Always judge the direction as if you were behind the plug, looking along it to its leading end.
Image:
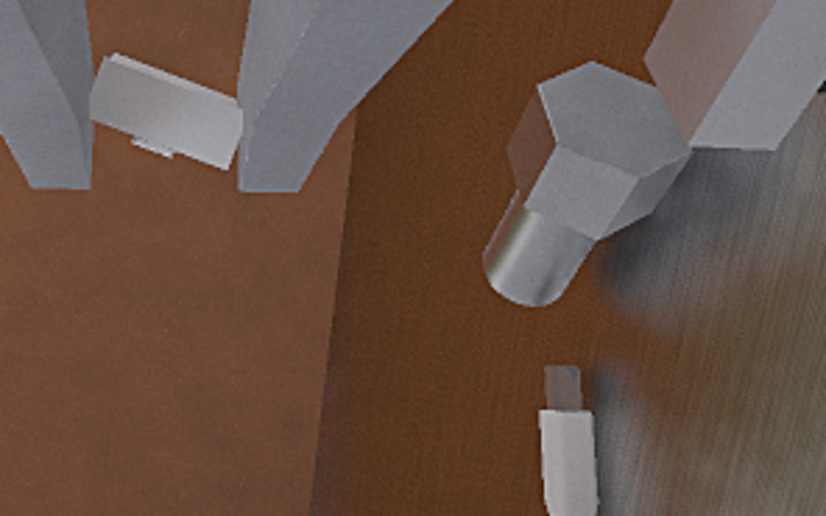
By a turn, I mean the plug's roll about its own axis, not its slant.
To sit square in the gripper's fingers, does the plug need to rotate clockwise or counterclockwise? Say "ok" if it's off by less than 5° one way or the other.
counterclockwise
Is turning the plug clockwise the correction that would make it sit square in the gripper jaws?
no
